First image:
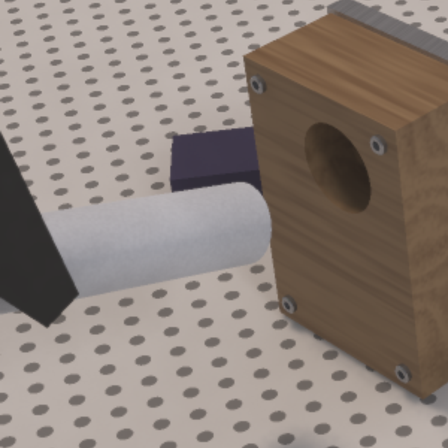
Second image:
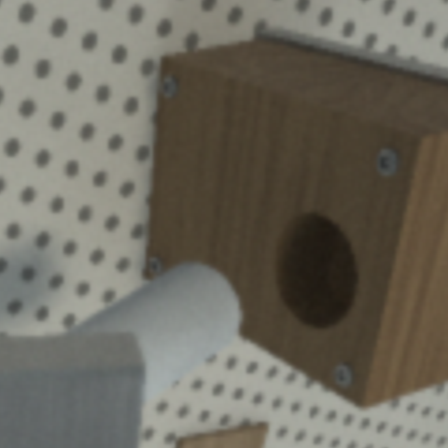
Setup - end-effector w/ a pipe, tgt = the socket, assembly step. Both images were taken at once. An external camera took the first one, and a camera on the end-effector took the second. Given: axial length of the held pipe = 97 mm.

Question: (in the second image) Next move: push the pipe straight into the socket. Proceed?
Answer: Not yet. Swing the pipe's rear end 11 degrees toward the top of the picture and 17 degrees further from the camera, pivoting on its tip. Then guide it straight in.
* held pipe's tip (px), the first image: (243, 223)
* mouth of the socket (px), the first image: (337, 168)
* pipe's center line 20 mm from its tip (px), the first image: (171, 236)
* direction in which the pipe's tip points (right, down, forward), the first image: [0.62, -0.05, 0.78]
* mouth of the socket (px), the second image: (313, 271)
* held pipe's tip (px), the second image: (197, 308)
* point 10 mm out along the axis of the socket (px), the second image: (273, 282)
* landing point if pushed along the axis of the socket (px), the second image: (313, 277)
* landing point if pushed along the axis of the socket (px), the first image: (340, 169)
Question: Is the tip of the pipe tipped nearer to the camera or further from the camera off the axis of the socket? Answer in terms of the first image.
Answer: further
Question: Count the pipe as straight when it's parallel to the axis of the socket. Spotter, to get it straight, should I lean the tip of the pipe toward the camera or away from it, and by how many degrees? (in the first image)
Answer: Toward the camera, 14°
